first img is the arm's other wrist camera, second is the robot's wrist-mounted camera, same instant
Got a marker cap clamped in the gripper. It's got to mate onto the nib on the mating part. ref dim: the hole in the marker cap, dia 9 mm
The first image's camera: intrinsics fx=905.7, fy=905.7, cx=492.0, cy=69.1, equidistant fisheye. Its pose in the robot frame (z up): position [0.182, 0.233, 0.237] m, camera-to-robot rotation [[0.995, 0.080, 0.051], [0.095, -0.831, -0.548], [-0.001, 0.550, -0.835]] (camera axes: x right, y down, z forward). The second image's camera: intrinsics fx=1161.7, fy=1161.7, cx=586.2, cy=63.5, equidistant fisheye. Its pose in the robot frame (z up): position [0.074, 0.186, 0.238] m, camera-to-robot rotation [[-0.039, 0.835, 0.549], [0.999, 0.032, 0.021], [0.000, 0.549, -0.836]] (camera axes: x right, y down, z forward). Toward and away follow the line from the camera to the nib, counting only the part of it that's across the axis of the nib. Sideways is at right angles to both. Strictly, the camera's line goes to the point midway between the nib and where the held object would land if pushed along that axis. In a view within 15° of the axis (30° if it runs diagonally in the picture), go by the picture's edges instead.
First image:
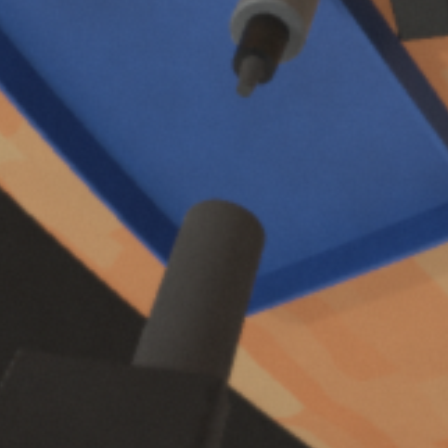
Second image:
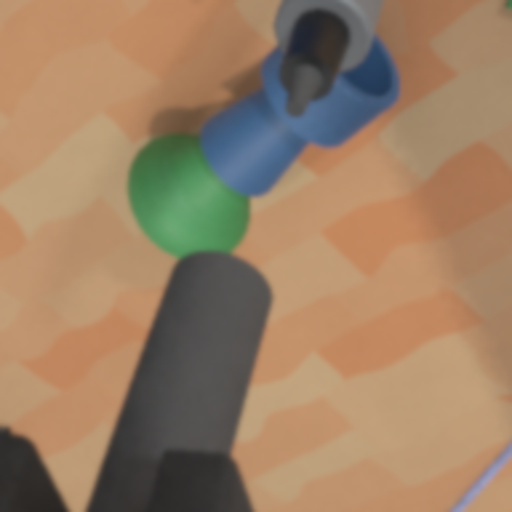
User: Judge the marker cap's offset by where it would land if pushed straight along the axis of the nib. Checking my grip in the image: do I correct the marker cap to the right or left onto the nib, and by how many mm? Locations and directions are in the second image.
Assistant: Right, 1 mm

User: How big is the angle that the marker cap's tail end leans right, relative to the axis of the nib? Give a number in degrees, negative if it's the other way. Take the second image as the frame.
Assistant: 0

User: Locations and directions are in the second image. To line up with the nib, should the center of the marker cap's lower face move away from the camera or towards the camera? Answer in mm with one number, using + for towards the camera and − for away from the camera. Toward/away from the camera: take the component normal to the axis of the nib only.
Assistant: 4
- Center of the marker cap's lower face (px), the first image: [225, 229]
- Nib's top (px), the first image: [244, 91]
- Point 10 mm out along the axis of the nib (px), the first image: [228, 131]
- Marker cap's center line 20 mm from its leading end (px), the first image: [187, 350]
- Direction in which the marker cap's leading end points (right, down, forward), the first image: [0.00, -0.55, 0.84]
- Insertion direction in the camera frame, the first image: [0.00, -0.55, 0.84]
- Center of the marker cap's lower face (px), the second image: [222, 287]
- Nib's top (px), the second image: [294, 109]
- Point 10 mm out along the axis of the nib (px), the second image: [276, 162]
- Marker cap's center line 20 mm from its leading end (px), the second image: [172, 440]
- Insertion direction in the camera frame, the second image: [0.00, -0.55, 0.84]
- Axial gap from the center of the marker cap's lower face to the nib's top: 27 mm
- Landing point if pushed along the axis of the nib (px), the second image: [275, 131]
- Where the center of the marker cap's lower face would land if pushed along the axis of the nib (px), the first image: [265, 107]
